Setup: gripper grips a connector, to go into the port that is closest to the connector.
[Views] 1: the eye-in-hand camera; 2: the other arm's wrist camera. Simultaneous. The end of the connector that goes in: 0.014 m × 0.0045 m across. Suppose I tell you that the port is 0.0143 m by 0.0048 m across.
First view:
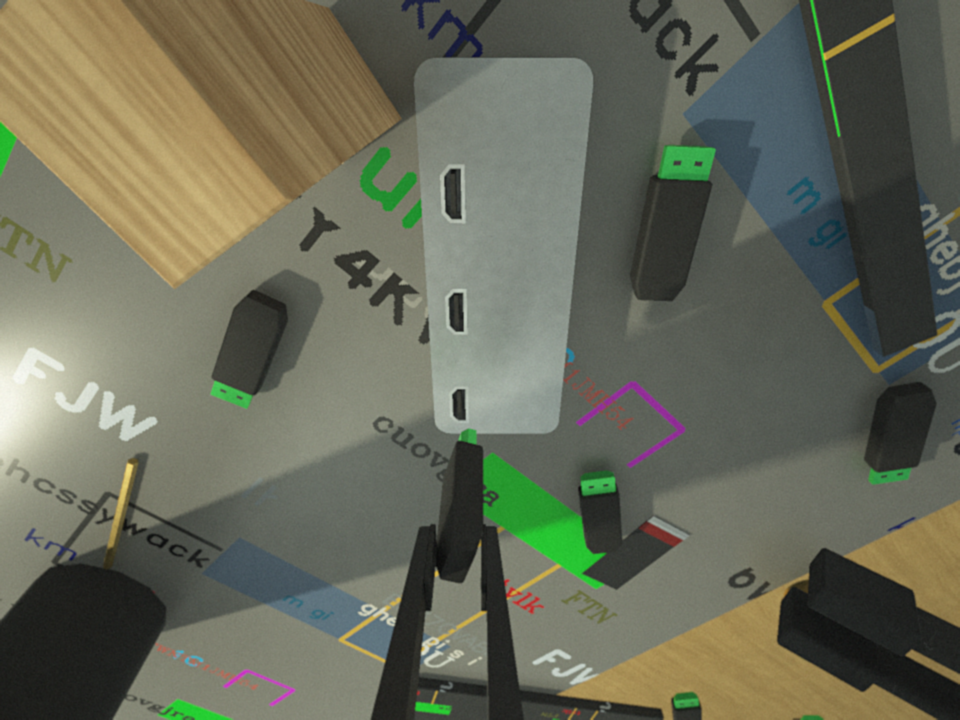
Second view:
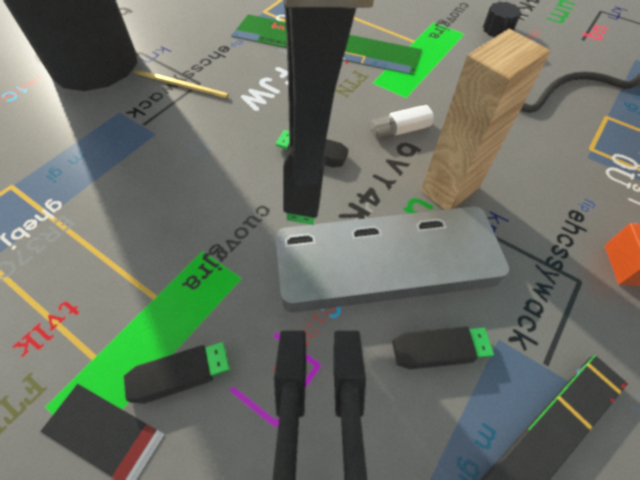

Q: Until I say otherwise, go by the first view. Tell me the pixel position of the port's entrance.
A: [459, 404]
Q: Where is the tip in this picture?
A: [463, 444]
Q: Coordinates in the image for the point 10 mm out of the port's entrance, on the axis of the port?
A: [457, 422]
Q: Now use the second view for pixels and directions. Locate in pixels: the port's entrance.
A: [299, 239]
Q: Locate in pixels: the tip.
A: [300, 219]
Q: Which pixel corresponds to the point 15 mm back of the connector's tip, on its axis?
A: [301, 201]
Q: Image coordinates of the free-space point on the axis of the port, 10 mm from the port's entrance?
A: [299, 229]
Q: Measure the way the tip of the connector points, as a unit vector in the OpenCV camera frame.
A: [-0.08, 0.54, 0.84]
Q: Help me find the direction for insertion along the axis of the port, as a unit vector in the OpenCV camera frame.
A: [-0.01, 0.53, 0.84]
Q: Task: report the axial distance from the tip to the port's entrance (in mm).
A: 22.9
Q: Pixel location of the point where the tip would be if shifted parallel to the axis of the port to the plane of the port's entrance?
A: [302, 243]
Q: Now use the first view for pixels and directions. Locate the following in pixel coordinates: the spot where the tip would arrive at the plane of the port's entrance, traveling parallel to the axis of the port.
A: [466, 403]
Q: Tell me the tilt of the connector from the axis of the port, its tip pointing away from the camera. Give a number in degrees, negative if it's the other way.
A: 4
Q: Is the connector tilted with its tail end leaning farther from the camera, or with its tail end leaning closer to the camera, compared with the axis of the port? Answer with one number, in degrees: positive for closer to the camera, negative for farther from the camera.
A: 4
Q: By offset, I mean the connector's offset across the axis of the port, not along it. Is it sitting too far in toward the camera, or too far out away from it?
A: Too far in toward the camera
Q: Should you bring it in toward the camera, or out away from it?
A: Out away from it
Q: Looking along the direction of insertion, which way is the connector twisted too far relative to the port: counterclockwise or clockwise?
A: clockwise
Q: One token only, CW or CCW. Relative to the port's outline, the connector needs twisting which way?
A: CCW
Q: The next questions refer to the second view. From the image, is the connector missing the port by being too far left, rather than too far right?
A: No
